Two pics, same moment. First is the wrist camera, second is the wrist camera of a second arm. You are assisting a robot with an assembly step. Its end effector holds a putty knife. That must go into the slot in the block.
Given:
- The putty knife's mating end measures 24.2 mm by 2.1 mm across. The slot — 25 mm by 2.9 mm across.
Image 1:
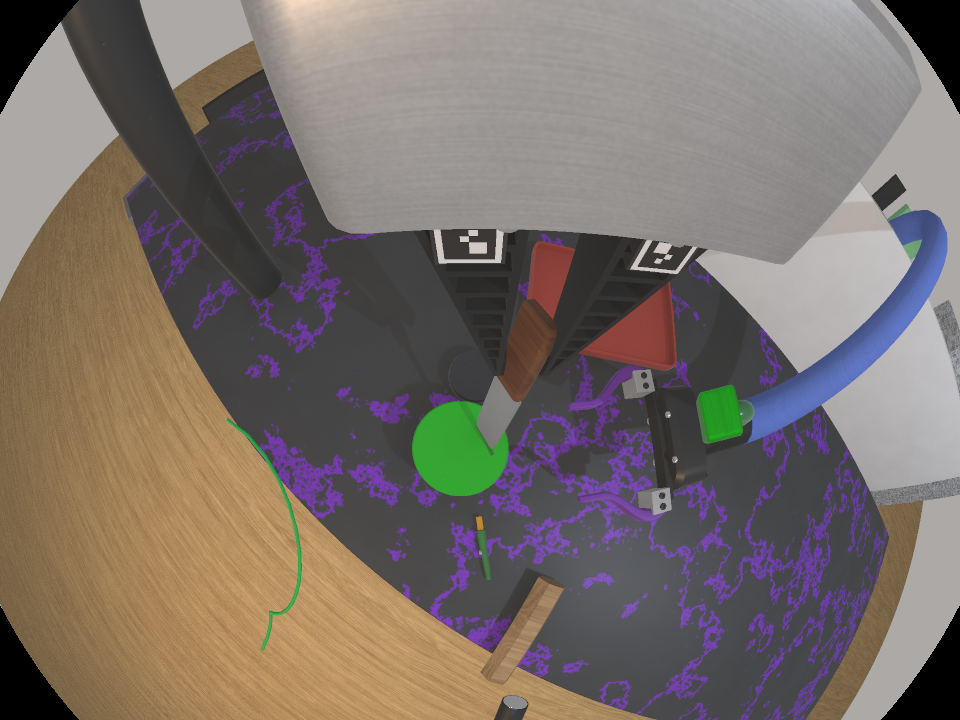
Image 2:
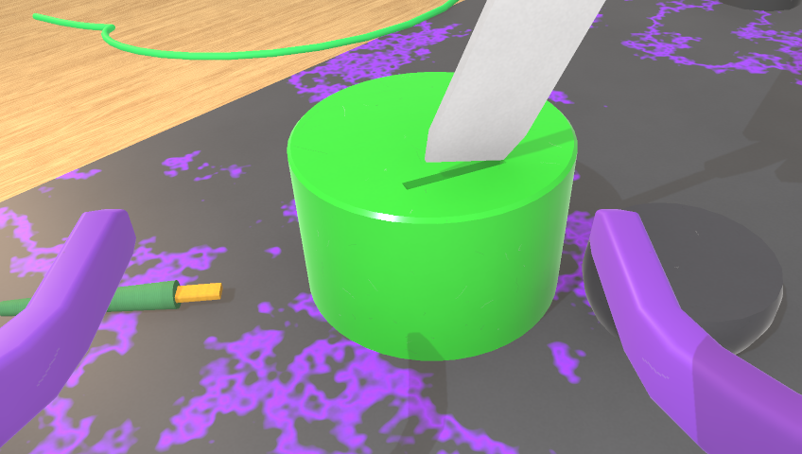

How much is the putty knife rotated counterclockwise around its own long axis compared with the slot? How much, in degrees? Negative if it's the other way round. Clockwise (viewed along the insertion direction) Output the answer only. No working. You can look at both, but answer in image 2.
0
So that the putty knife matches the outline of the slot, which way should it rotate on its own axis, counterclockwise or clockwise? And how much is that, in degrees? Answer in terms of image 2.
0°
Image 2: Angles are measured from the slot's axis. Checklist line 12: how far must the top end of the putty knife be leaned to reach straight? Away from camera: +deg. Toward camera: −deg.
7°
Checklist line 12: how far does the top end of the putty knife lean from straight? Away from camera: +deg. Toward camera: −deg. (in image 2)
-7°
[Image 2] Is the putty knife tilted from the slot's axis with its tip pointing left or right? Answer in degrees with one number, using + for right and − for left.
-21
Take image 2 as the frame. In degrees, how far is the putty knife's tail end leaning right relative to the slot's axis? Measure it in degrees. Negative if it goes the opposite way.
21
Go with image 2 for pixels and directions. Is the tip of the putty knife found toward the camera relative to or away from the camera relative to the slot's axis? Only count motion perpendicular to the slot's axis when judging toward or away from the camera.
away
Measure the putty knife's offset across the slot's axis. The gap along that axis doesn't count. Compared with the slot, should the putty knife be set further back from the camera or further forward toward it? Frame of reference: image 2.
Further forward
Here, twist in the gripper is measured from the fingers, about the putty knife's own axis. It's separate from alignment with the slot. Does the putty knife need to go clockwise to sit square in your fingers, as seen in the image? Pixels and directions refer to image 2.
Yes
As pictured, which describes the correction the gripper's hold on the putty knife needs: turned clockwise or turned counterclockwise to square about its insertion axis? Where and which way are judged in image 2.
It needs to be turned clockwise.
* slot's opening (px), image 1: (485, 440)
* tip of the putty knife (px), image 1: (484, 436)
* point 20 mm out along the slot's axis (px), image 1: (488, 437)
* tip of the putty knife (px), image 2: (465, 159)
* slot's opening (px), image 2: (455, 172)
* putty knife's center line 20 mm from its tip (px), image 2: (502, 88)
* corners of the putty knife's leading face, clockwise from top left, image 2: (424, 159), (501, 156), (503, 160), (426, 162)
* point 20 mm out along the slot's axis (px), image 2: (456, 92)
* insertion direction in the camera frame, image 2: [0.04, 0.78, 0.62]
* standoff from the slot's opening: 3.0 mm
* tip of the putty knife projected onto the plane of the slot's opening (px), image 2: (464, 170)
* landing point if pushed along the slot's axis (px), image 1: (483, 437)
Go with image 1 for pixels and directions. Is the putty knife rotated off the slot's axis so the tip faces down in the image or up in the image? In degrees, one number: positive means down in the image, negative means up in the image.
21
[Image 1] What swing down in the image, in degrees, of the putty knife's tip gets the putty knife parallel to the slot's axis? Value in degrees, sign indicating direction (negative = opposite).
-21
